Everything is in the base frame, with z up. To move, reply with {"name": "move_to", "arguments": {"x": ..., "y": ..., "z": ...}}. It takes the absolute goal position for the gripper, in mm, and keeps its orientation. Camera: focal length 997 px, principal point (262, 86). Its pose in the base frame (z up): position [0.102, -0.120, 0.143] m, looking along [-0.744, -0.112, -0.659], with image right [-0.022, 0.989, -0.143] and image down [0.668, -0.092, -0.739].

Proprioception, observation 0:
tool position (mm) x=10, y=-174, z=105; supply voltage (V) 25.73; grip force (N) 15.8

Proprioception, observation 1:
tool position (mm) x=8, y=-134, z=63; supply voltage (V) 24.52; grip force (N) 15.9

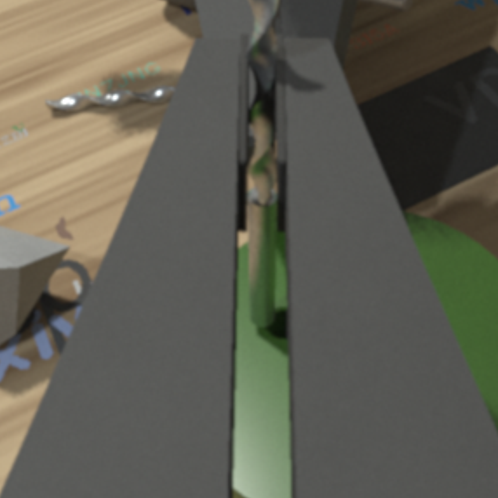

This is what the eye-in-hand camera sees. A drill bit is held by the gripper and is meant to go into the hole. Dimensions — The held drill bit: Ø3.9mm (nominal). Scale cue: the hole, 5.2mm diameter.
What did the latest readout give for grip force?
15.9 N

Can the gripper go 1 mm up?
{"name": "move_to", "arguments": {"x": 8, "y": -134, "z": 64}}

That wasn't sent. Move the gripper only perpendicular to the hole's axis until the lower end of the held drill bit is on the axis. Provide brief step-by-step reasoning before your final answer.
Now at x=8, y=-134, z=63
Move by x=0, y=3, z=0
x: 8 + 0 = 8
y: -134 + 3 = -131
z: 63 + 0 = 63
=> {"name": "move_to", "arguments": {"x": 8, "y": -131, "z": 63}}
